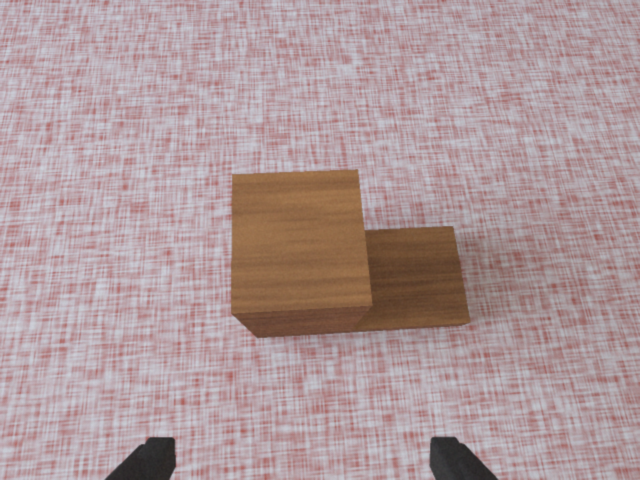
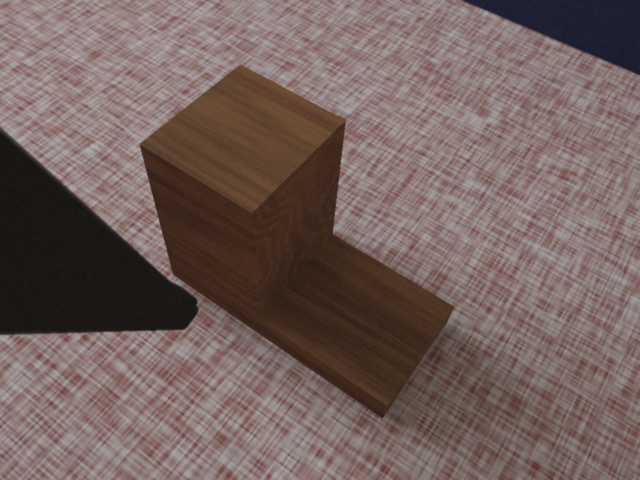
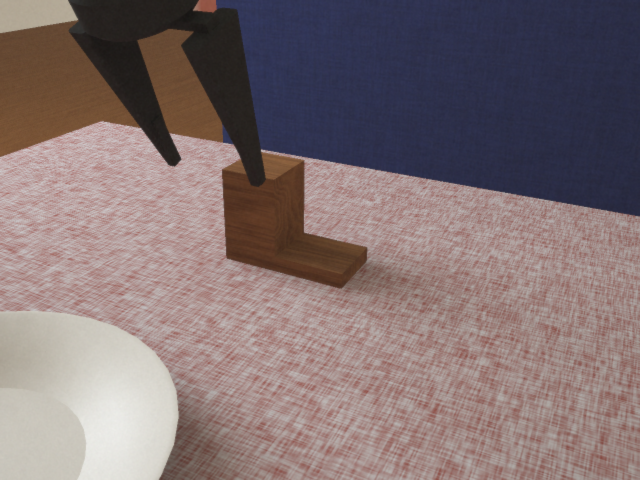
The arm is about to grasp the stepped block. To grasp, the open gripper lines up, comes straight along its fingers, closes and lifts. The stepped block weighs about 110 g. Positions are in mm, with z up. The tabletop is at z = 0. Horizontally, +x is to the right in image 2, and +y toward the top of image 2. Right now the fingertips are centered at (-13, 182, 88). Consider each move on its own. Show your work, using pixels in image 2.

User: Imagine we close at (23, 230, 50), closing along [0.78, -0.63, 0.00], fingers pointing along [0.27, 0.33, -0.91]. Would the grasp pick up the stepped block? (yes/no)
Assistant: Open fingertips: (182, 138) and (317, 231)
Their height above the table: 50 mm
Way in: clear.
The fingers overlap it by 27 mm from their tips.
Width at the pads: 44 mm
Once gripped, the pads press on it head-on.
Weight: about 110 g
Center of mass: (269, 226)
The pads can hold that.
Answer: yes

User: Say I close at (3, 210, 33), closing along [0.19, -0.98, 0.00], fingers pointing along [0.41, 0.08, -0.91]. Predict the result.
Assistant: Open fingertips: (180, 188) and (193, 337)
Their height above the table: 33 mm
Way in: clear.
The fingers overlap it by 24 mm from their tips.
They meet a corner or a slope.
That's too steep for friction to hold.
Answer: It slips out as the fingers close.

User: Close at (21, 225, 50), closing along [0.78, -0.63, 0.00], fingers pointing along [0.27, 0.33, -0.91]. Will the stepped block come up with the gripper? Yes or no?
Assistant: Open fingertips: (174, 150) and (309, 245)
Their height above the table: 50 mm
Way in: clear.
The fingers overlap it by 28 mm from their tips.
Width at the pads: 44 mm
Once gripped, the pads press on it head-on.
Weight: about 110 g
Center of mass: (269, 226)
The pads can hold that.
Answer: Yes

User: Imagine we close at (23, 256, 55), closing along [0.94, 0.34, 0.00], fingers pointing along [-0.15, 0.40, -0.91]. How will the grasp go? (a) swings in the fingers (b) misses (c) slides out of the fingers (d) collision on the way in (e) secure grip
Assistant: Open fingertips: (164, 137) and (331, 102)
Their height above the table: 55 mm
Way in: a finger hits the stepped block at (162, 125).
Answer: d

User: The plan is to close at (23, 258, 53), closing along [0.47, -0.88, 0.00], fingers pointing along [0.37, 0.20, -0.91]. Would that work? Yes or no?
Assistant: Open fingertips: (219, 68) and (290, 177)
Their height above the table: 53 mm
Way in: a finger hits the stepped block at (260, 160).
Answer: No

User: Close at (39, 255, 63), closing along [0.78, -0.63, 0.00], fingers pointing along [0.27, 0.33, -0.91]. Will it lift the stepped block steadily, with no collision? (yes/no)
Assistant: Open fingertips: (232, 65) and (368, 148)
Their height above the table: 63 mm
Way in: clear.
The fingers overlap it by 13 mm from their tips.
Width at the pads: 42 mm
Once gripped, the pads press on it head-on.
Weight: about 110 g
Center of mass: (269, 226)
The pads can hold that.
Answer: yes
